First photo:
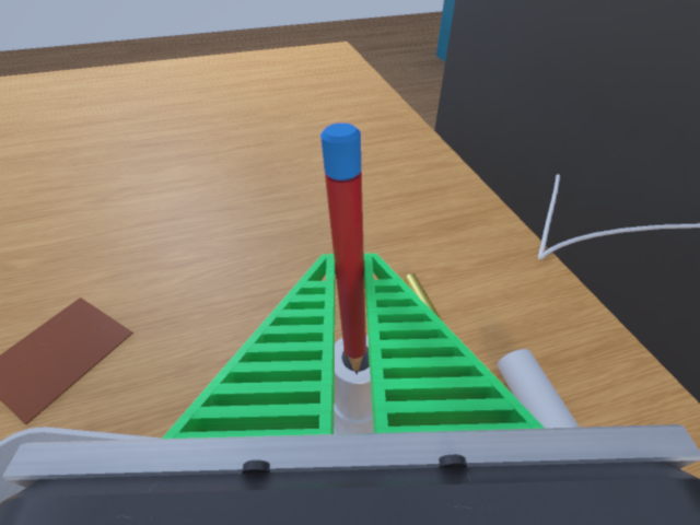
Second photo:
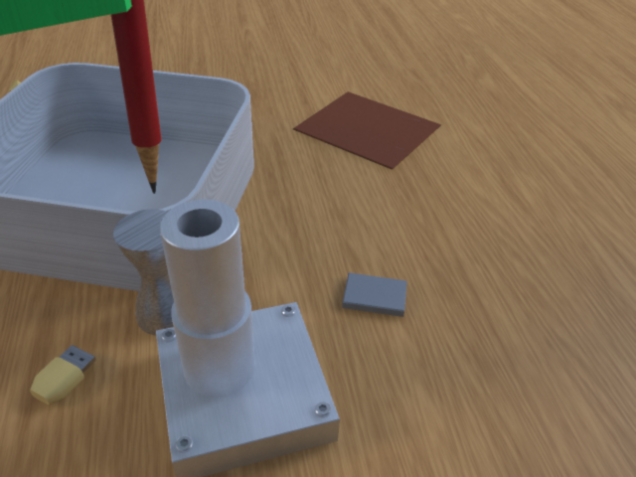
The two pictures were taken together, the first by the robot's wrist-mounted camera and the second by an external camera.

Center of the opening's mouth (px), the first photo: [357, 357]
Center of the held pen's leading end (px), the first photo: [356, 373]
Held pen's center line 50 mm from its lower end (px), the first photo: [351, 298]
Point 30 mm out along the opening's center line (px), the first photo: [357, 320]
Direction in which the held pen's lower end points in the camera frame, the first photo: [0.04, 0.72, 0.70]
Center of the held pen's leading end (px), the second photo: [154, 192]
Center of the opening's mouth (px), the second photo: [199, 222]
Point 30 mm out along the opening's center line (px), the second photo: [189, 147]
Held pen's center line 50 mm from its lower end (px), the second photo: [132, 44]
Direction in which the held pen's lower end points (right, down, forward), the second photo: [-0.06, 0.76, 0.64]
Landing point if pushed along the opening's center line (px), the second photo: [159, 218]
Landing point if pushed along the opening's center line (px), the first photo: [356, 385]
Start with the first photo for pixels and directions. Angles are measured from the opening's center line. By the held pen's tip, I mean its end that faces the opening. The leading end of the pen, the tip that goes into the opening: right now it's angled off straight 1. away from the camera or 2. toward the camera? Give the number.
2
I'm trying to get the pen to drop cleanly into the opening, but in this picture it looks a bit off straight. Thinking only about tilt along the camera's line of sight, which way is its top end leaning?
Away from the camera
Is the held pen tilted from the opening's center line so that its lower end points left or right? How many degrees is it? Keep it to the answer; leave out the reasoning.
Right, 2°
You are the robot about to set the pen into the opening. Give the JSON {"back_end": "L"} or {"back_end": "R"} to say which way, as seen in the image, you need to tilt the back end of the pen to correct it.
{"back_end": "R"}
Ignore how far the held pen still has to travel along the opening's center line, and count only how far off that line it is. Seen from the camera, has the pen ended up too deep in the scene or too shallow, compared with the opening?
Too shallow
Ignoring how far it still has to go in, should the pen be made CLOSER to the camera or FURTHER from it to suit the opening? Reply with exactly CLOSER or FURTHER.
FURTHER
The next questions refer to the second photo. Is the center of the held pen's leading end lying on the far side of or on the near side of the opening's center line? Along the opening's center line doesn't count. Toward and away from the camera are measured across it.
Far side
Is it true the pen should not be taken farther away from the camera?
Yes
